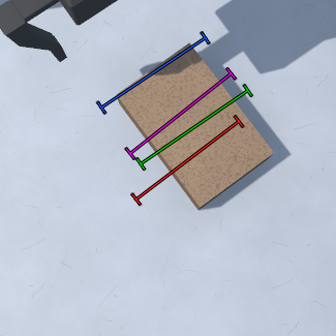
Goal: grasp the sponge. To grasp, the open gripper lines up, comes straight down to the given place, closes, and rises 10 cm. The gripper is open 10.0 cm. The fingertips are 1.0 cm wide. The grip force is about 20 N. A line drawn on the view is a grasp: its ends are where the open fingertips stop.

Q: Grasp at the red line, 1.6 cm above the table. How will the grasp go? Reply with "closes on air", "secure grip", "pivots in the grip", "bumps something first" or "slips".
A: bumps something first
